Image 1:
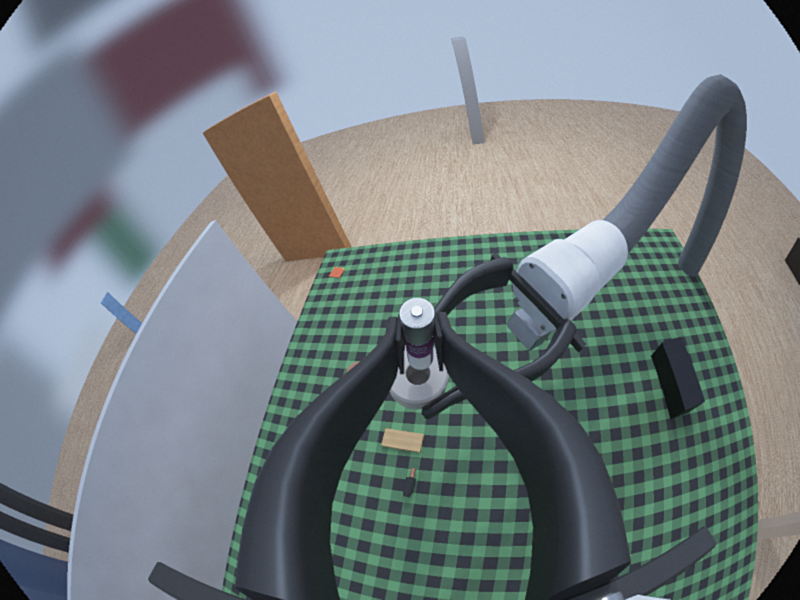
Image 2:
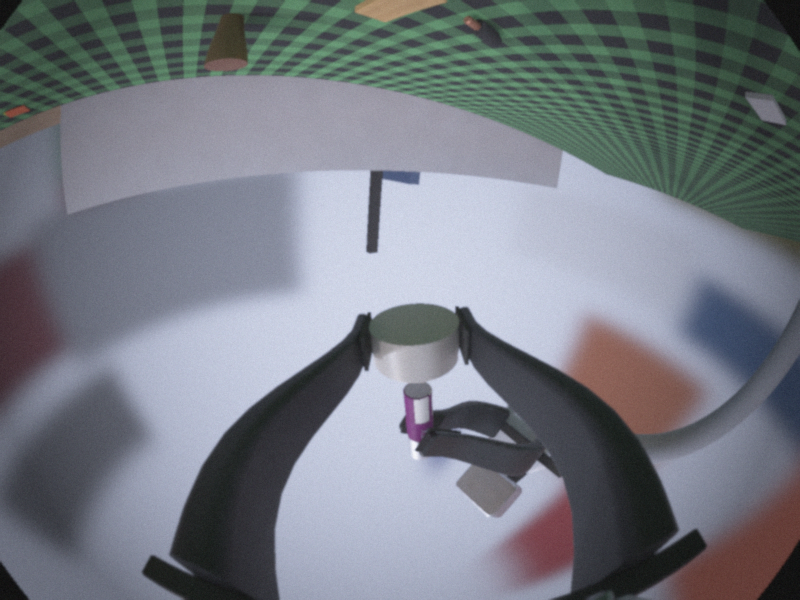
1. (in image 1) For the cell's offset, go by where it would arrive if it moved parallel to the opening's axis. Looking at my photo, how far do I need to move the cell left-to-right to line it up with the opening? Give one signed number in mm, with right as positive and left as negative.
-2.4 mm
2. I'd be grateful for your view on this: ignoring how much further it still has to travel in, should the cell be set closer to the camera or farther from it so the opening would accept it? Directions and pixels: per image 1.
closer
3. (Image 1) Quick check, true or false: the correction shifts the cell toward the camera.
True
